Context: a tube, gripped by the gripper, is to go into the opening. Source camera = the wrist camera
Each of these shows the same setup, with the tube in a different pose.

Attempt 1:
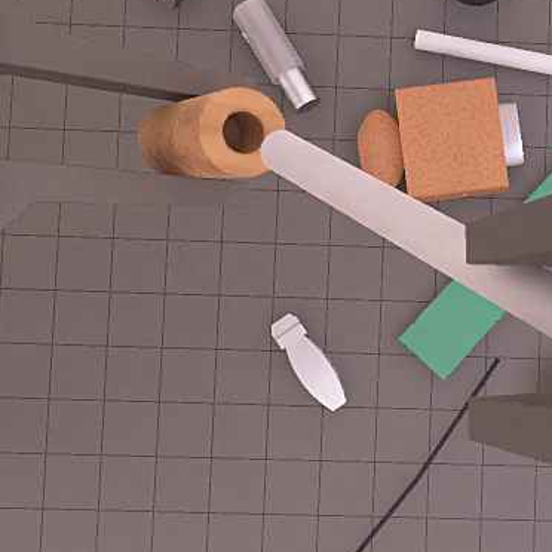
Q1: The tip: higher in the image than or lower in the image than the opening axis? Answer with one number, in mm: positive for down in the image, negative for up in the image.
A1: +4
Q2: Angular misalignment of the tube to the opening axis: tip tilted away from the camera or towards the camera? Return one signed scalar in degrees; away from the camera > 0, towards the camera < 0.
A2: -7
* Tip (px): x=279, y=150
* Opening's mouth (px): x=244, y=132

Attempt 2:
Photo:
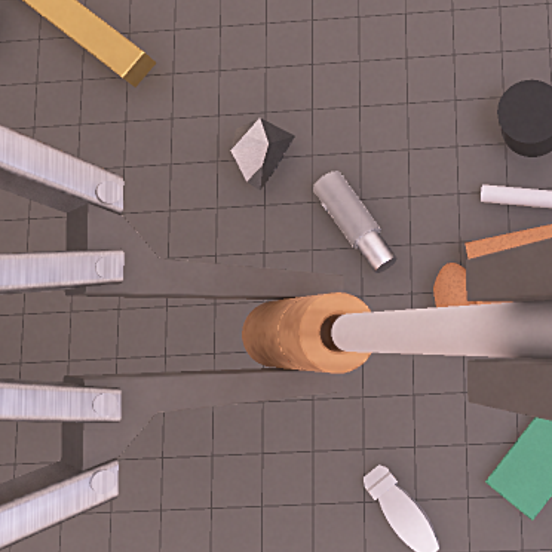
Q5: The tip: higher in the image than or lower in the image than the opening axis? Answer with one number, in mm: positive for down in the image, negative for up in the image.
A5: 0
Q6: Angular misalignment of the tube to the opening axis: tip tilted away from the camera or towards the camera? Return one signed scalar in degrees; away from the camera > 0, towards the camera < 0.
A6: 0
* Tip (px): x=349, y=332
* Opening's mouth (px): x=339, y=332

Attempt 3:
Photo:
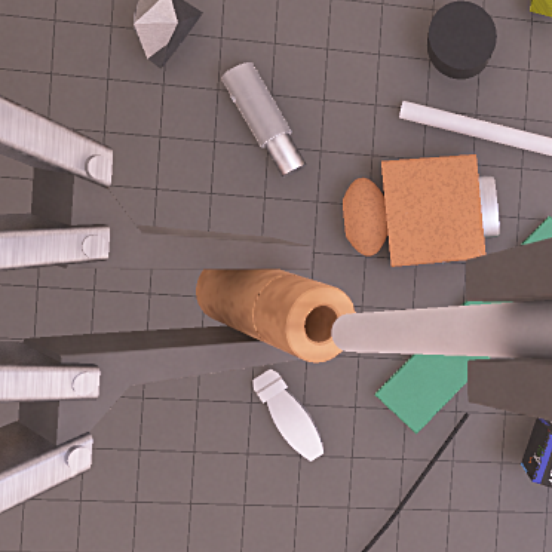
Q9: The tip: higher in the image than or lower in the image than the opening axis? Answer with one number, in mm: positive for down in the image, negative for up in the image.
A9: 0
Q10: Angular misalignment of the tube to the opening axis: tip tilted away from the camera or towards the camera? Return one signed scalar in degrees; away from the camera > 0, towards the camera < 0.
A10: +15
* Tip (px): x=349, y=332
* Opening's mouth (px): x=322, y=324

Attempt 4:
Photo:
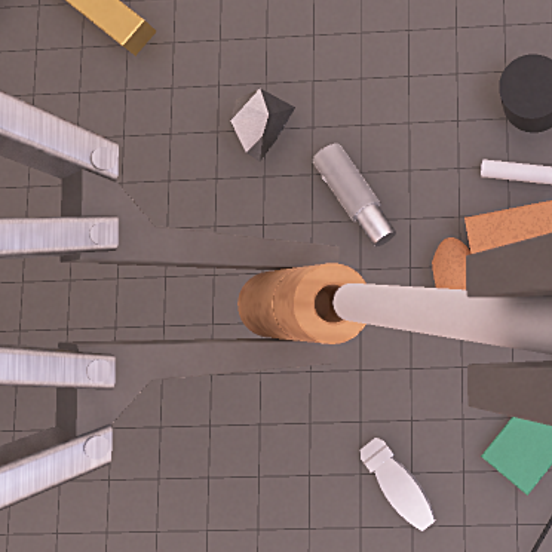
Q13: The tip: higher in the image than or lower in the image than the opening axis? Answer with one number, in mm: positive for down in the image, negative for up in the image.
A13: 0
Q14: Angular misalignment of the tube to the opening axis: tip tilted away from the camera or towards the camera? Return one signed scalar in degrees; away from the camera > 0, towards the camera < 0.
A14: 0
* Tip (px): x=351, y=302
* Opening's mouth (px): x=334, y=303

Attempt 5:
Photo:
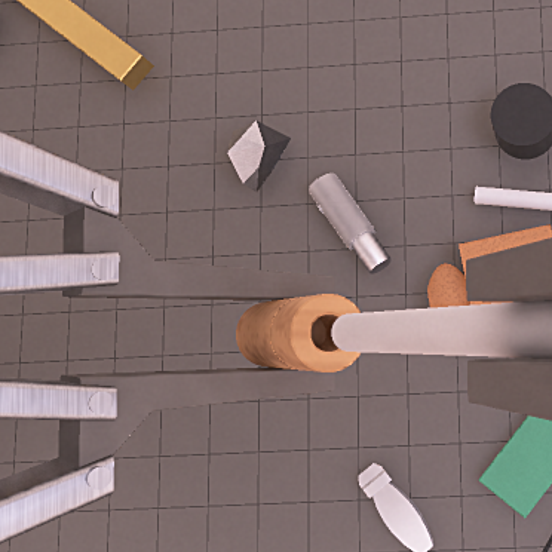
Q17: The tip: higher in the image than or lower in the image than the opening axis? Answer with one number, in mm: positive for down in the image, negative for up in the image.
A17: 0
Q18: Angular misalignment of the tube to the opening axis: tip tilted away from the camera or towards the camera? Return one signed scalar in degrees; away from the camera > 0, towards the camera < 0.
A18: 0
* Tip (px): x=349, y=332
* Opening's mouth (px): x=329, y=333

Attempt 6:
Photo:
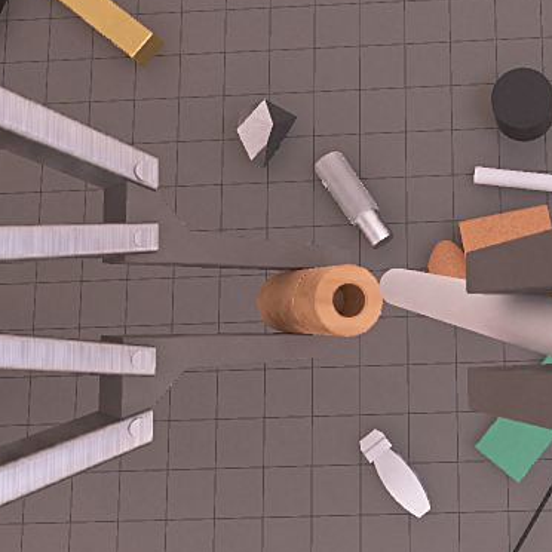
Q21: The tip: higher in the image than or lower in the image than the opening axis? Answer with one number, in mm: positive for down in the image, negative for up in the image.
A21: -3
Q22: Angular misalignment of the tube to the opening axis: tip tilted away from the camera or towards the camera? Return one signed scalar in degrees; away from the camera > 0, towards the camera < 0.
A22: +10
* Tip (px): x=397, y=286
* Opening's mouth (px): x=350, y=300

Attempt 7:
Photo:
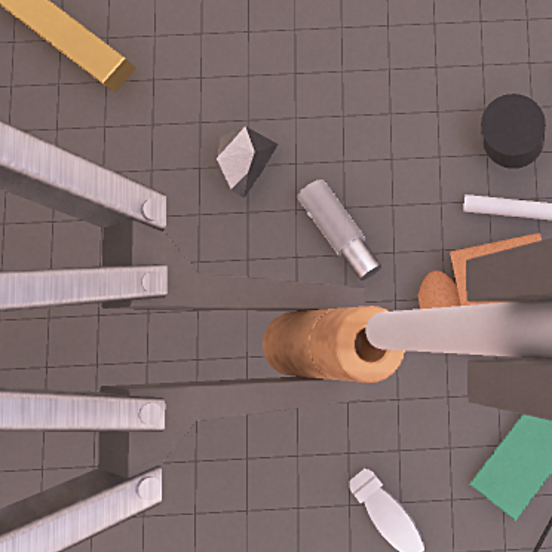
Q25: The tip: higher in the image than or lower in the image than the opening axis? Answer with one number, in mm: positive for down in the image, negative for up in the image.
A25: -3
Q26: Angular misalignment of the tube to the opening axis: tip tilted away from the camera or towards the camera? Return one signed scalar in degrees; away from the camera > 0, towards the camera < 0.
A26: +10
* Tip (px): x=384, y=330
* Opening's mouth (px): x=372, y=344

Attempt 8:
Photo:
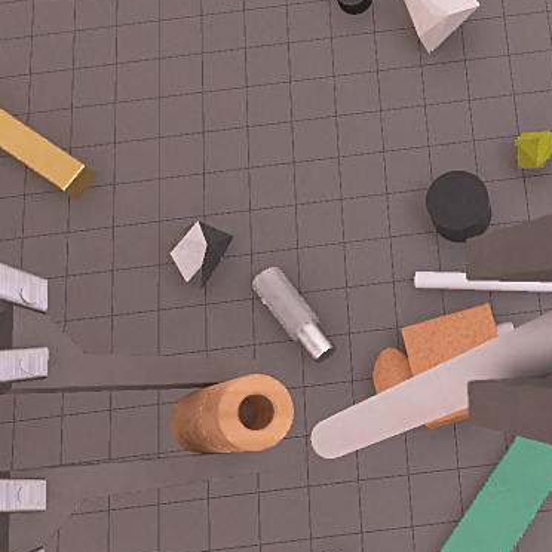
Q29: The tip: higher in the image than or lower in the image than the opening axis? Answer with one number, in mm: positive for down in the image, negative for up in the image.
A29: +7
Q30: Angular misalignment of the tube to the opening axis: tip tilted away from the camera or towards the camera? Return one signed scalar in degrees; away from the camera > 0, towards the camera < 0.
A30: -3
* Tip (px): x=329, y=438
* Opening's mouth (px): x=257, y=412
